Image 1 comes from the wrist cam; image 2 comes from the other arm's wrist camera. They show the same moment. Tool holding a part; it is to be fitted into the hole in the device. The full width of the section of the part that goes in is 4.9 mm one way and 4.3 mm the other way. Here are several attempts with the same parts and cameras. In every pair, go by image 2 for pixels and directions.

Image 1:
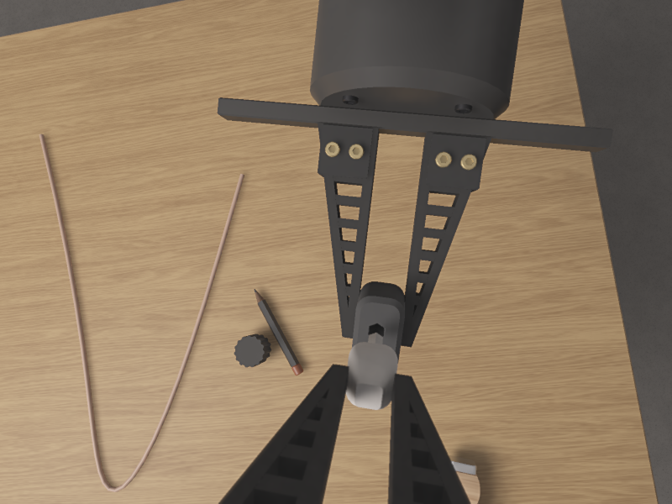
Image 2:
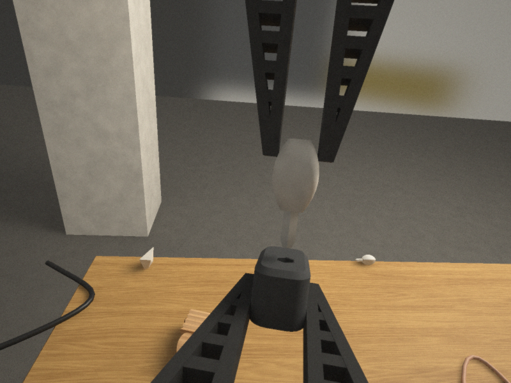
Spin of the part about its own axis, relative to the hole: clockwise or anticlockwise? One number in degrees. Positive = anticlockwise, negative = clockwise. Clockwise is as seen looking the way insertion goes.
0
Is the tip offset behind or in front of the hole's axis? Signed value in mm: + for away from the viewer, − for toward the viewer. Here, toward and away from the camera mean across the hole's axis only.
0.0
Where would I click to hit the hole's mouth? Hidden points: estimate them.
(285, 259)
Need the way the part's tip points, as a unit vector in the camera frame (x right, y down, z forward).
[-0.11, 0.99, 0.09]
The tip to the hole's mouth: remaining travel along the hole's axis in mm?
4.0 mm

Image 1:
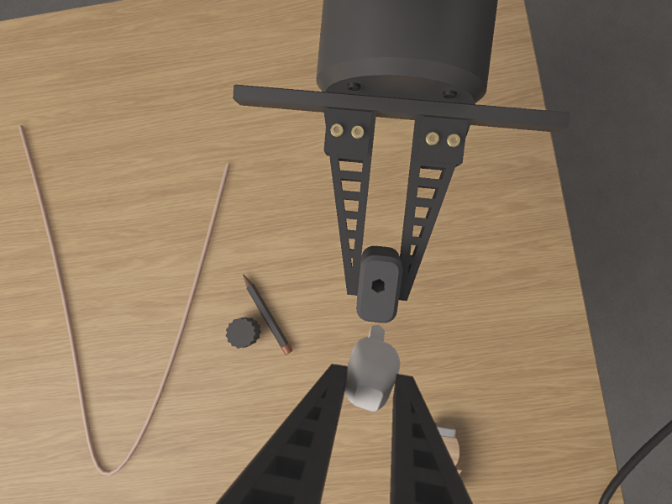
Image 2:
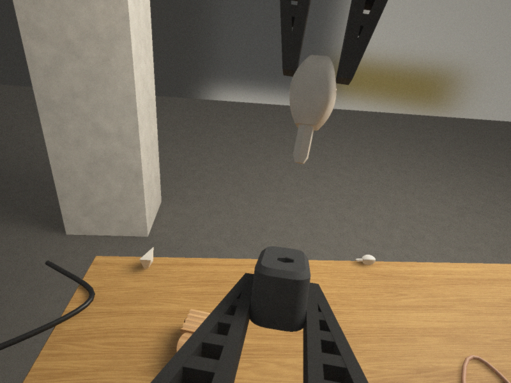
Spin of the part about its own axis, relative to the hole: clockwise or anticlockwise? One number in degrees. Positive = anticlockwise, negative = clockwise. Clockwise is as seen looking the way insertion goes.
-11
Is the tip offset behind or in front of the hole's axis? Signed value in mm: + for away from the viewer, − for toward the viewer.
+3.4
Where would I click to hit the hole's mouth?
(285, 259)
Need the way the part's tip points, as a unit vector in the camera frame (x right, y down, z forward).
[-0.20, 0.98, -0.01]
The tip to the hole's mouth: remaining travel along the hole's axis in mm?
29.1 mm

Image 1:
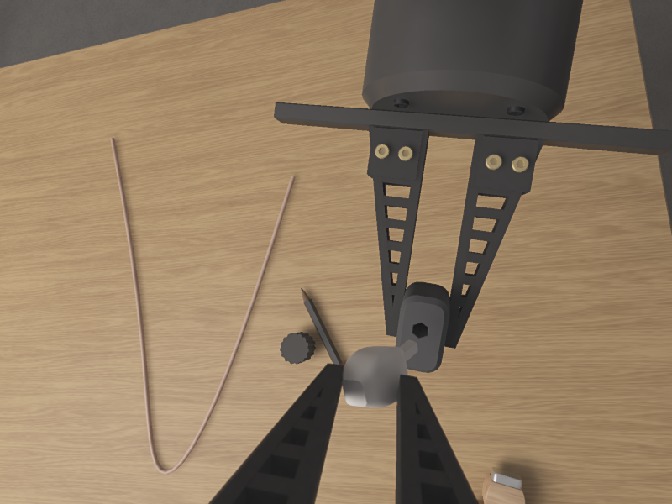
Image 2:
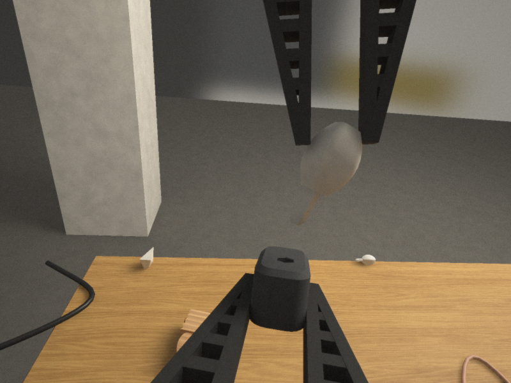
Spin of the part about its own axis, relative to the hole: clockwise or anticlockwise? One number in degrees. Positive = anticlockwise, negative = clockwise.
+22
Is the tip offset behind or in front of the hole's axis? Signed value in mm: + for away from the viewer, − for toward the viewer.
0.0
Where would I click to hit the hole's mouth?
(285, 259)
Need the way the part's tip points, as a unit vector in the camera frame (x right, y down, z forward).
[-0.47, 0.88, 0.10]
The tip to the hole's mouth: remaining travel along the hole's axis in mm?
11.3 mm
